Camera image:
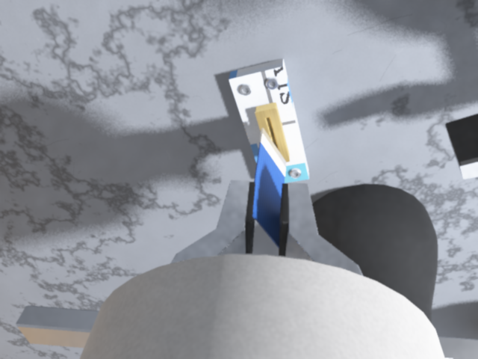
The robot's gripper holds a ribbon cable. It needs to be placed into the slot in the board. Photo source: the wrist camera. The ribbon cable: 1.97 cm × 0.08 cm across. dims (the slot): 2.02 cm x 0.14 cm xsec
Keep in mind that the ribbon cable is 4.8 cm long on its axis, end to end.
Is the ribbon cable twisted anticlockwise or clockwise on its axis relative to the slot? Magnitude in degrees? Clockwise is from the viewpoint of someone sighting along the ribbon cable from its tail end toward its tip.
anticlockwise, 16°
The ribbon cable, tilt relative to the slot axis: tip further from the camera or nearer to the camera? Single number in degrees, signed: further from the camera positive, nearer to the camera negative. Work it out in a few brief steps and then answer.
If it were straight, the ribbon cable would be seen about 35° from end-on
It's seen about 35° from end-on
Its tail end leans 35 - 35 = 0°
Final answer: 0
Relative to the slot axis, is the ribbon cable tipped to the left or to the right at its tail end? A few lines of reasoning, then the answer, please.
Tip at [274, 145]
30 mm back along its center line: [269, 193]
If it were straight, that would be at [272, 193]
The difference has a component of 3.1 px to the left
At about 2.78 px/mm, that's 3.1 / 2.78 = 1.1 mm
Its tail end leans asin(1.1 / 30) = 2° that way, so its tip points to the right
Final answer: left
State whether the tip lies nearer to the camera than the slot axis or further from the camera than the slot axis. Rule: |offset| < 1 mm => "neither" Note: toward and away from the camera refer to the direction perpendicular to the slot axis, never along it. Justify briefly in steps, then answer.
Tip at [274, 145], slot at [273, 138]
Gap along the axis ≈ 2.9 mm
Pushed straight in, it lands at [274, 141]
Its miss has a component of 3.4 px further from the camera
Scale that way ≈ 1.96 px/mm
Offset = 3.4 / 1.96 = 1.7 mm
Final answer: further
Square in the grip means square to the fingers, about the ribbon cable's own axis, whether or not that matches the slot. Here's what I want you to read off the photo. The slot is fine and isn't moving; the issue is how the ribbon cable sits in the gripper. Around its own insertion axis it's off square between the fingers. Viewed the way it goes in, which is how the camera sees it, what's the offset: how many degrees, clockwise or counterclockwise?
32 degrees counterclockwise
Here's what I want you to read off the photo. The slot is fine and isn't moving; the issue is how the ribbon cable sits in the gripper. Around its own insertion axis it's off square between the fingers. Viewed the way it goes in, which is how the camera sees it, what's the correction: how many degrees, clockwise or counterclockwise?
32 degrees clockwise
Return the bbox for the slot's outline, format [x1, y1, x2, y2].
[265, 117, 280, 157]
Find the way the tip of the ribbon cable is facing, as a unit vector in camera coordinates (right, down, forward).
[0.13, -0.65, 0.75]
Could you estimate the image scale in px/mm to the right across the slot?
2.4
